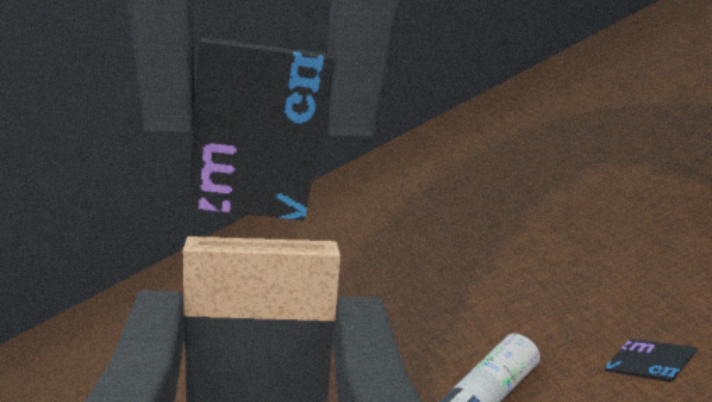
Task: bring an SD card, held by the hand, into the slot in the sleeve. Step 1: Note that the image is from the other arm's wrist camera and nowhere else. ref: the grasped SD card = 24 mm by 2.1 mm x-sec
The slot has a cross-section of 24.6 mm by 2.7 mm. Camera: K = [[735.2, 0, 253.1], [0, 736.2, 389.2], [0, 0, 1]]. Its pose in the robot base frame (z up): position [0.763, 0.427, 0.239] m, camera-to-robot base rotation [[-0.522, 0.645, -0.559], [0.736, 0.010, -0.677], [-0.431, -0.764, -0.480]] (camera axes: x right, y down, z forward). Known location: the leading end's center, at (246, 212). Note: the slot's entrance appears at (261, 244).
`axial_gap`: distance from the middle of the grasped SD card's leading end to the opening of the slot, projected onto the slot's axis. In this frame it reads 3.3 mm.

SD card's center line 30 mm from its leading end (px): (265, 59)
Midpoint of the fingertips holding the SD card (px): (259, 128)
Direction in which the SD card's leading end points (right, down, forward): [-0.12, 0.76, 0.64]
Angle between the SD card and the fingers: 12.6°
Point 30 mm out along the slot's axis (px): (267, 78)
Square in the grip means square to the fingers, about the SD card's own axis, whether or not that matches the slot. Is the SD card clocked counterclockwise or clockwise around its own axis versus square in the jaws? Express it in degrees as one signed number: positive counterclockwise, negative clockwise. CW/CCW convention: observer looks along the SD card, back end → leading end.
-0.5
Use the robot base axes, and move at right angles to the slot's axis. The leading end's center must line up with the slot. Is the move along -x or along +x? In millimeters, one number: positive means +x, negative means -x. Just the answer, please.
7.0
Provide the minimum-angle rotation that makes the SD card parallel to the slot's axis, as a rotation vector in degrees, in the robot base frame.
[10, -5, 5]
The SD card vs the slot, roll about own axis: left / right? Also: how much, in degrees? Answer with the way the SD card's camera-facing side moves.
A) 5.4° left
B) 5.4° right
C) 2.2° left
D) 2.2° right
D
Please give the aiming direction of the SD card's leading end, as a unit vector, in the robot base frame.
[0.19, -0.52, -0.83]
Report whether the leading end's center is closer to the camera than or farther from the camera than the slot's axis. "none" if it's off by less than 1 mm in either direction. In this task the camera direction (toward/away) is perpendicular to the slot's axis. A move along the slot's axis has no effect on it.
Farther
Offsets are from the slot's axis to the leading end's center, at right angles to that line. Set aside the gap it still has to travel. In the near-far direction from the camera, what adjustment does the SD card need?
Move it nearer the camera.
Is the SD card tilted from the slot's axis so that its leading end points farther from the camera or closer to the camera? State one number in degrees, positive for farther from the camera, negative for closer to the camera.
11.2
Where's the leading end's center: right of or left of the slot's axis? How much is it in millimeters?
Left, 3.2 mm
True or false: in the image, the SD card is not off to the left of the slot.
False
